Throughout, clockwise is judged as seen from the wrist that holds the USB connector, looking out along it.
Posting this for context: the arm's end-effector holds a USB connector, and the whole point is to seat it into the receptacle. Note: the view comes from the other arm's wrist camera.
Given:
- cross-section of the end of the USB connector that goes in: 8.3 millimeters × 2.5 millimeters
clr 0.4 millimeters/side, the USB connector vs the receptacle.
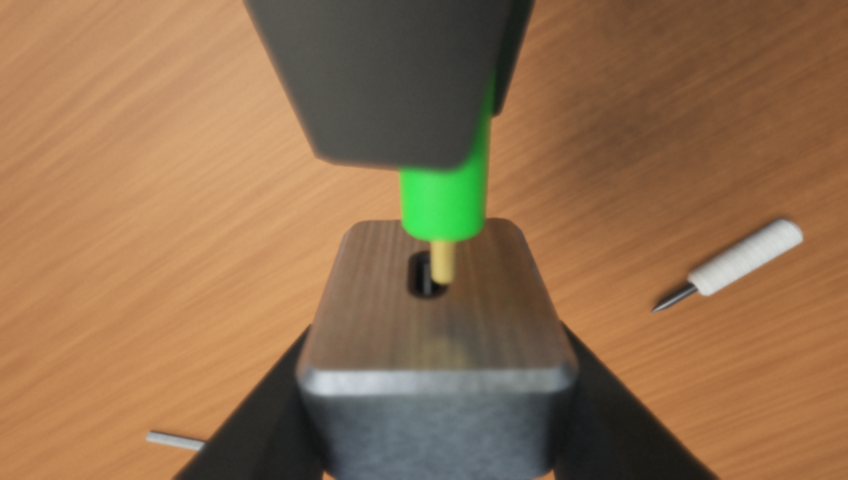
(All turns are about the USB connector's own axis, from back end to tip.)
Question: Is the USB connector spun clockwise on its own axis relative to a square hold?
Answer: No

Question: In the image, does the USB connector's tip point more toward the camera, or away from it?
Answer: Away
